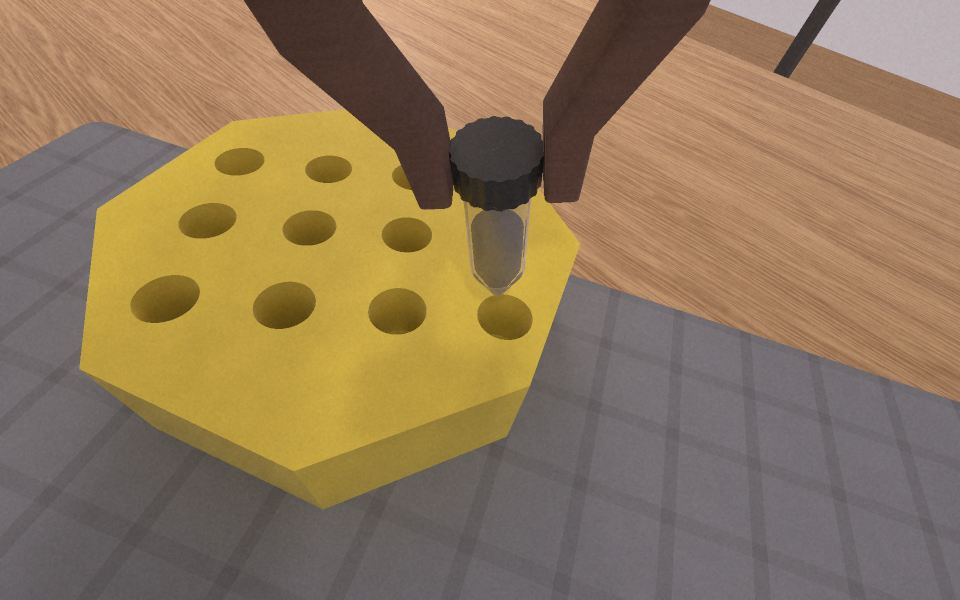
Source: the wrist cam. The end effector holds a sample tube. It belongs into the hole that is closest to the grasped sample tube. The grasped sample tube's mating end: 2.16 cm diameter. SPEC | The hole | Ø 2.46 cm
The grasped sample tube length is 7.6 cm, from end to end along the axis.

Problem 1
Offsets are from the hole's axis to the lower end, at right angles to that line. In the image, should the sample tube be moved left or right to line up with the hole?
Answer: Right

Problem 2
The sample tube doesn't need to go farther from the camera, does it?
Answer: No, it doesn't.

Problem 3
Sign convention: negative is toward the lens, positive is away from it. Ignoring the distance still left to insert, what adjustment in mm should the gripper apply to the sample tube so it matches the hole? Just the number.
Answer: -6

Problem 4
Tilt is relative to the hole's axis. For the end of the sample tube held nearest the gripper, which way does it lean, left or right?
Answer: left

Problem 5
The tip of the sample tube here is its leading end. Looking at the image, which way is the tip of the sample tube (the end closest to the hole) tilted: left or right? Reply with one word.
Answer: right

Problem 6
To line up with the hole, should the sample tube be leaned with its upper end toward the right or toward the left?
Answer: Its upper end should be leaned toward the right.

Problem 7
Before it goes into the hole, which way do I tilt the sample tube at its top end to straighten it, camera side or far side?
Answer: Far side
